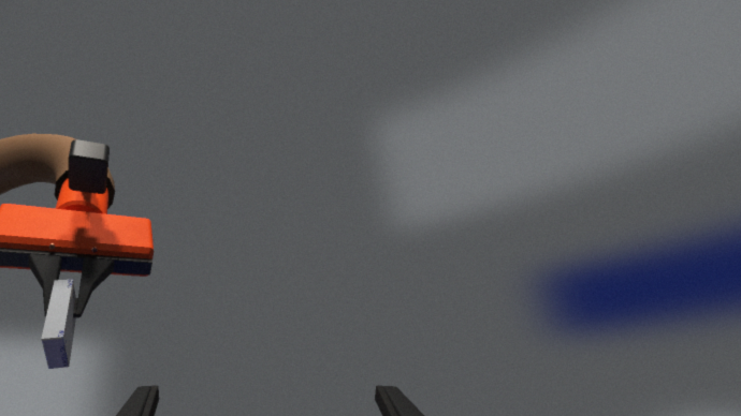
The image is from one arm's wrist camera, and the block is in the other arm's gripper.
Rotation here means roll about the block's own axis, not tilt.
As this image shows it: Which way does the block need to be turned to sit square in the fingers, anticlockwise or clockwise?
Clockwise
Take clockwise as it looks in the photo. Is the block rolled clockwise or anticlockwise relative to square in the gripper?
Anticlockwise
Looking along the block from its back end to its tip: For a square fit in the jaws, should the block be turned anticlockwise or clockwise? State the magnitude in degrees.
Anticlockwise, 9°
